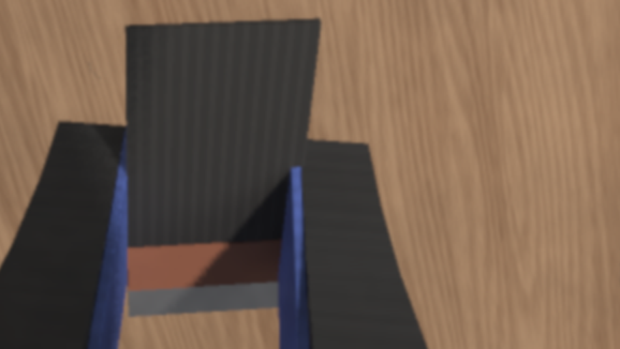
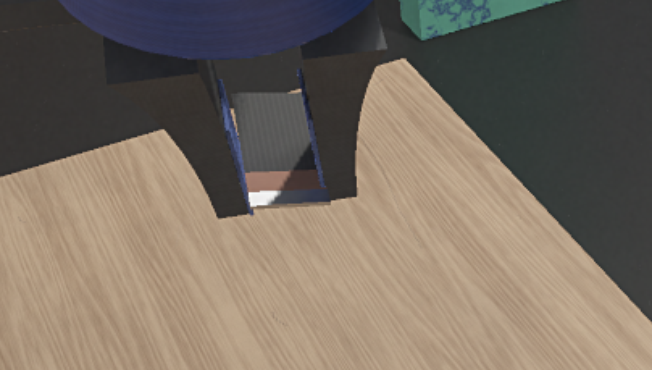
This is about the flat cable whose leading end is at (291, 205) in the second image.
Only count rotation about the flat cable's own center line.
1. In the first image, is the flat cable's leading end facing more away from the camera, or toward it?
away
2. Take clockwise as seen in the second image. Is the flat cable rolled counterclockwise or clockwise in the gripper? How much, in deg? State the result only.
9° clockwise
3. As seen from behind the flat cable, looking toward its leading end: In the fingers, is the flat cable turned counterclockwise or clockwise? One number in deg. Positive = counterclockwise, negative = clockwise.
9
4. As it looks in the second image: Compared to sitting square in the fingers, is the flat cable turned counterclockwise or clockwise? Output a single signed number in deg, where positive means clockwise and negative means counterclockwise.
9
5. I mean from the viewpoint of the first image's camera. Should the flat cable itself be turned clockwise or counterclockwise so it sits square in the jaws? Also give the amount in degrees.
9° clockwise
